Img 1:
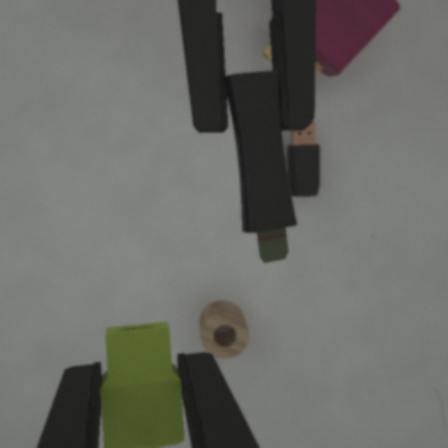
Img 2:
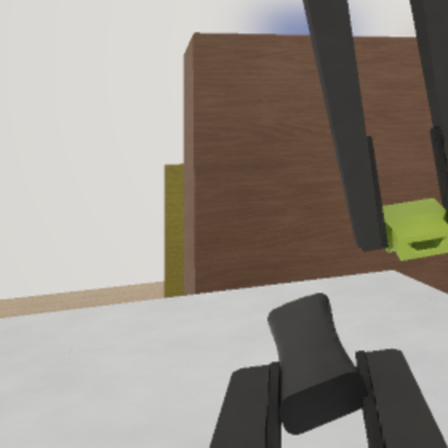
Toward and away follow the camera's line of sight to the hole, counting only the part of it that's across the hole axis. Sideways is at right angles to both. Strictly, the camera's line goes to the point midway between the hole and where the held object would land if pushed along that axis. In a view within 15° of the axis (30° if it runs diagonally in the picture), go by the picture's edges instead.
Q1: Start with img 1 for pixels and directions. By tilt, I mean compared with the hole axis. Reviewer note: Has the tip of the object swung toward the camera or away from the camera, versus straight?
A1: The tip has swung 6° away from the camera.
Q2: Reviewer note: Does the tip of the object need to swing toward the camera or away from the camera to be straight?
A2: The tip needs to swing 6° toward the camera.
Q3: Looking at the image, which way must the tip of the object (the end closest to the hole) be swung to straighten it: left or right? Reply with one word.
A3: left
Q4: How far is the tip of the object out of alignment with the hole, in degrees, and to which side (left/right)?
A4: 3 degrees, right
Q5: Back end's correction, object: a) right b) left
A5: a
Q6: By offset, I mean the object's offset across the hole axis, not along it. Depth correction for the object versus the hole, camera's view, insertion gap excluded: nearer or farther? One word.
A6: nearer
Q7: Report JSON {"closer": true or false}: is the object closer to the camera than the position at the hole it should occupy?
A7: {"closer": false}
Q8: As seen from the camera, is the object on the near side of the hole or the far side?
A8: far
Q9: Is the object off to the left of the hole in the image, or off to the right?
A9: It's off to the right.
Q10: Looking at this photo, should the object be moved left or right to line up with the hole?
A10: It should be moved left.
